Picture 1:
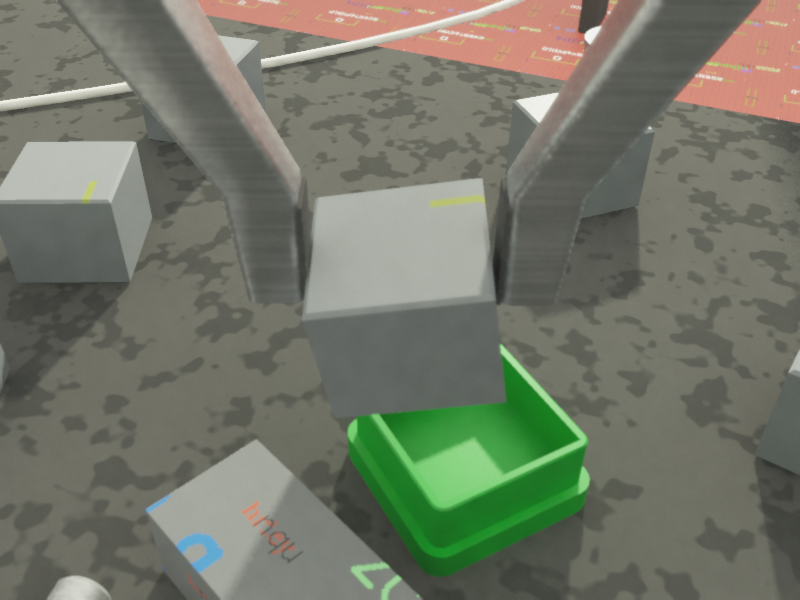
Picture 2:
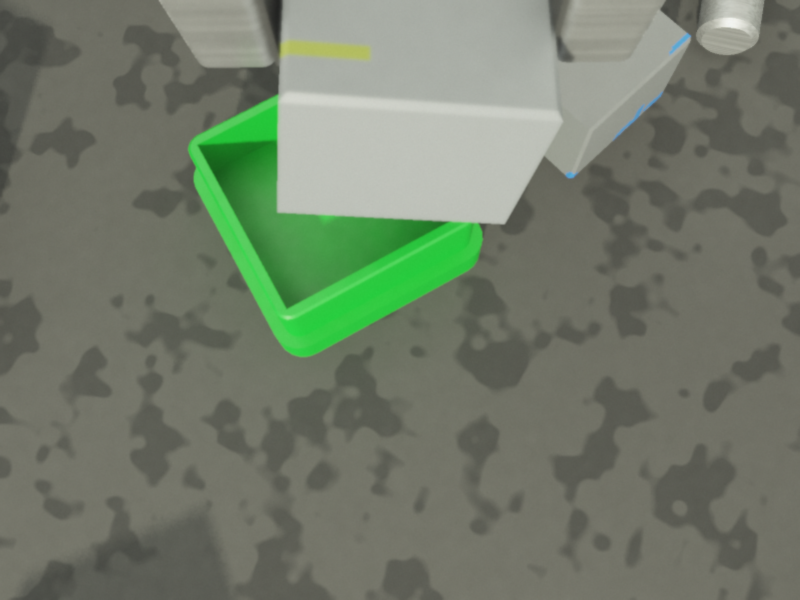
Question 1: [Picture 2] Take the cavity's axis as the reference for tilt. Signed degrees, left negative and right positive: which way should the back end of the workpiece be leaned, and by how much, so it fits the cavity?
-9.6°
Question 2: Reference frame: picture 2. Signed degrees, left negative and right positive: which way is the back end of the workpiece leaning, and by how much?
+9.6°
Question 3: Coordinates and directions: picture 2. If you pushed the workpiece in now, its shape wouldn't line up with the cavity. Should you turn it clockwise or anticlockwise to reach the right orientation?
Turn it anticlockwise.
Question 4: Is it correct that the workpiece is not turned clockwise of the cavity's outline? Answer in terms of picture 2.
No
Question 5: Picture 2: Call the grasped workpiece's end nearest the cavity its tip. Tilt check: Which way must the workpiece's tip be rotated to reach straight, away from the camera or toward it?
The tip must be rotated 3.8° away from the camera.
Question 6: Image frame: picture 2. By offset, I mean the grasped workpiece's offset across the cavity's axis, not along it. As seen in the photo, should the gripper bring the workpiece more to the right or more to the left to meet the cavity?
It should bring it more to the left.
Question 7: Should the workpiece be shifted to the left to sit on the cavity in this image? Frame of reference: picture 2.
Yes
